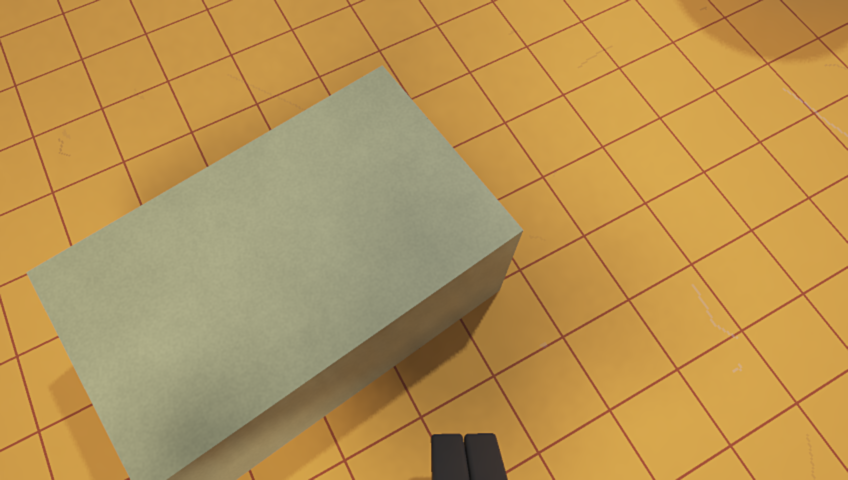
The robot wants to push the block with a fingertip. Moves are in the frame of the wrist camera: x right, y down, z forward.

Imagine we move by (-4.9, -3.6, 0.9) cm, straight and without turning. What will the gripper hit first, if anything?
The block

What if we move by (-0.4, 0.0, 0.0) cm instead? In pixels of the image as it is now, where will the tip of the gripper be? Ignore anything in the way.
(447, 448)
